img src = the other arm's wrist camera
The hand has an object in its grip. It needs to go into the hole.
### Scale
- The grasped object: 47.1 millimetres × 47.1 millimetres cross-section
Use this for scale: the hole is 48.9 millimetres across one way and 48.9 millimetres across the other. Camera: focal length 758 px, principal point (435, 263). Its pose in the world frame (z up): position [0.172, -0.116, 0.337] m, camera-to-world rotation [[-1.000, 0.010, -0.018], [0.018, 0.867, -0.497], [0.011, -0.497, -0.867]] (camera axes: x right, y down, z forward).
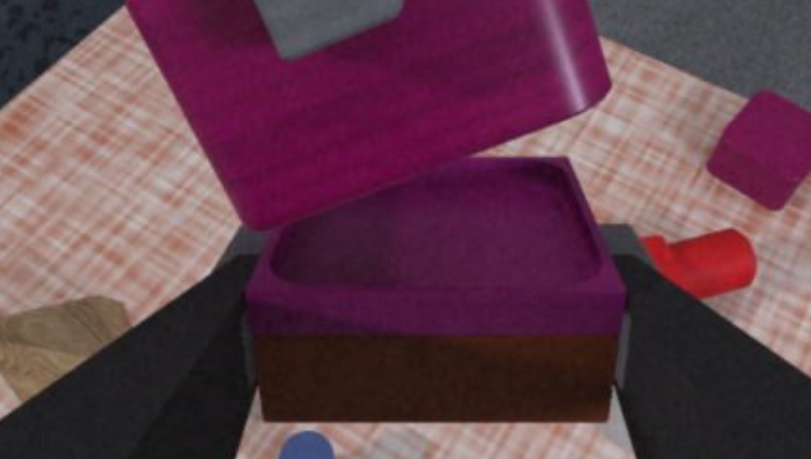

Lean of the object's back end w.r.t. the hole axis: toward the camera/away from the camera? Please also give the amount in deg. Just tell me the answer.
4° away
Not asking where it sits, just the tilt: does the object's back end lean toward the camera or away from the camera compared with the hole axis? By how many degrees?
4° away
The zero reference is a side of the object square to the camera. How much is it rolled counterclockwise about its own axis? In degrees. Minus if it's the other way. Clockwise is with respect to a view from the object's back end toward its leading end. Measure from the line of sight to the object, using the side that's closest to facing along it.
-7
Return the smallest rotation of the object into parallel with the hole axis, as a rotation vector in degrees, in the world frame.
[-4, -18, -11]
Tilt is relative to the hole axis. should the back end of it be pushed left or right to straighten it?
right
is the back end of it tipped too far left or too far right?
left
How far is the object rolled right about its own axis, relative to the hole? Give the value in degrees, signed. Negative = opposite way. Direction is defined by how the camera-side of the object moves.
0
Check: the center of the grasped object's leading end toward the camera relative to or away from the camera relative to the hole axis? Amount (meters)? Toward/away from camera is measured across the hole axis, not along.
0.013 m toward
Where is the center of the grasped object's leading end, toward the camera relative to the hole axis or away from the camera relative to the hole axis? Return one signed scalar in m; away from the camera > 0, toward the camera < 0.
-0.013
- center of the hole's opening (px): (435, 211)
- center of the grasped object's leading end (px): (425, 123)
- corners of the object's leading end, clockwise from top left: (304, 137), (561, 36), (620, 100), (238, 243)
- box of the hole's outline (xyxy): [258, 159, 612, 286]
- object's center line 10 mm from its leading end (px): (397, 54)
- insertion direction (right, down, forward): [0.00, 0.88, 0.48]
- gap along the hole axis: 0.019 m
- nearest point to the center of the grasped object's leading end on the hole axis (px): (435, 97)
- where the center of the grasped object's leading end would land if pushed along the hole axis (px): (426, 247)
